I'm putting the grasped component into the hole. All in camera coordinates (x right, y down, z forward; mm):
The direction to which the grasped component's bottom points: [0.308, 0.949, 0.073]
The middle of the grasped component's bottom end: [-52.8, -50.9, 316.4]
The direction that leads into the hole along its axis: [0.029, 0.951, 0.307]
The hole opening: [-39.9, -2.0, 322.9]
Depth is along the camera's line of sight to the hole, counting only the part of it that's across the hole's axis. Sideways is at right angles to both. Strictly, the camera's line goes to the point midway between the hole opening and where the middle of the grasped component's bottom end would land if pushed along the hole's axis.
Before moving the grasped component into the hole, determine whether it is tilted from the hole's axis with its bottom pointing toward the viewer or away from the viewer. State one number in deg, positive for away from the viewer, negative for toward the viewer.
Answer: -15.7
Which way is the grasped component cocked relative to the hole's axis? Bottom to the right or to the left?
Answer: Right
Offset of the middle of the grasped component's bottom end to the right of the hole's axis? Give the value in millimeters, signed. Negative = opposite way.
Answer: -10.0
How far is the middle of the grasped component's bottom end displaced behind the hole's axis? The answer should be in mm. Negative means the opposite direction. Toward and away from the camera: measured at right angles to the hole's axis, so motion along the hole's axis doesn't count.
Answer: 10.5
